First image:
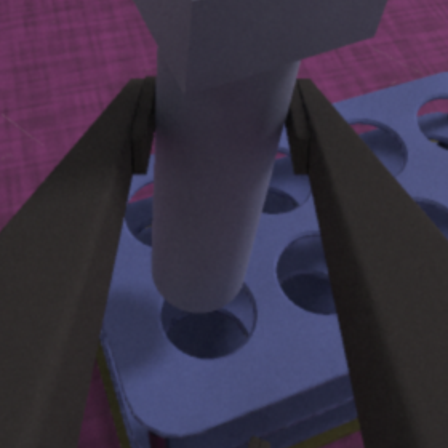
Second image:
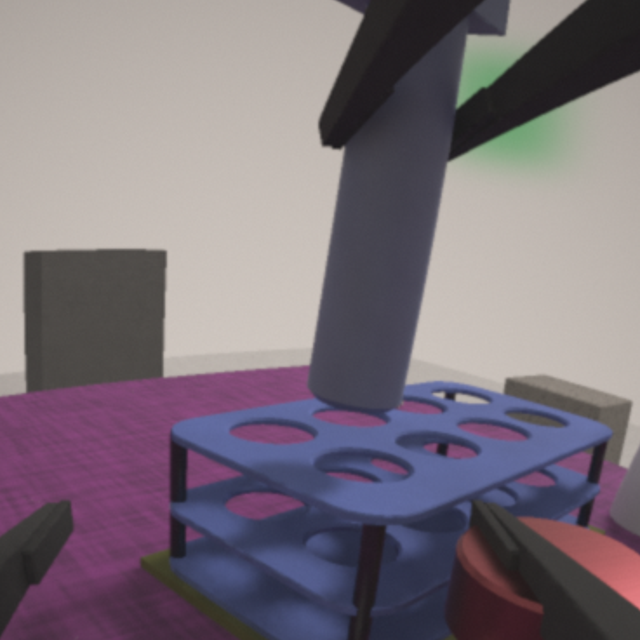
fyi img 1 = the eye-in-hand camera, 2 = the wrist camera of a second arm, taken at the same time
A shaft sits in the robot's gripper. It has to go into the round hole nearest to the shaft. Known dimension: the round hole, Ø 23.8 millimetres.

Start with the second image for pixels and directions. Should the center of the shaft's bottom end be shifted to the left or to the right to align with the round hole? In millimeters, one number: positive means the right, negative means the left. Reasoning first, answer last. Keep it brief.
Lower end at (352, 400), round hole at (362, 463)
Gap along the axis ≈ 14.9 mm
Pushed straight in, it lands at (346, 460)
Its miss has a component of 16.1 px to the left
Scale that way ≈ 4.13 px/mm
Offset = 16.1 / 4.13 = 3.9 mm
Answer: 3.9
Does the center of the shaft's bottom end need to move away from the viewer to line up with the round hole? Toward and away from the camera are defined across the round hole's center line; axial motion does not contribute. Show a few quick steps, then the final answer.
The second image: lower end at (352, 400), round hole at (362, 463)
The first image: lower end at (197, 270), round hole at (207, 311)
Let g be the gap along the axis, d the offset away from the second image's camera, and s the offset to the right in the second image
s ≈ -3.9 mm
In the second image it looks 14.6 mm out along the axis: 0.95 g + 0.32 d = 14.6
In the first image it looks 9.4 mm out along the axis: 0.45 g + 0.79 d - 0.41 s = 9.4
Solving: g = 14.9 mm, d = 1.4 mm
Answer: No
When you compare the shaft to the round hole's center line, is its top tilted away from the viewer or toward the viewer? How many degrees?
Toward, 3°
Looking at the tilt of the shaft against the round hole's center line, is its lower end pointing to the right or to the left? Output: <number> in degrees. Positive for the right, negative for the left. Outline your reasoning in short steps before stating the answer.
Lower end at (352, 400)
50 mm back along its center line: (390, 189)
If it were straight, that would be at (371, 187)
The difference has a component of 18.7 px to the right
At about 4.52 px/mm, that's 18.7 / 4.52 = 4.1 mm
Its top leans asin(4.1 / 50) = 5° that way, so its lower end points to the left
Answer: -5
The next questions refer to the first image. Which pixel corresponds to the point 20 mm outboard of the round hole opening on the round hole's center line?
(209, 271)
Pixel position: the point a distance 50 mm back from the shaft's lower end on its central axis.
(214, 156)
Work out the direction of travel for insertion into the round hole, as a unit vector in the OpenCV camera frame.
[-0.04, 0.70, 0.71]
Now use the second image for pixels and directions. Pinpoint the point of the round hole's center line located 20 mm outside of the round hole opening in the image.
(371, 382)
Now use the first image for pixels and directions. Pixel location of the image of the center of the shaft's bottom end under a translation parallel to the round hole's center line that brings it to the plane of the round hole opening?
(197, 300)
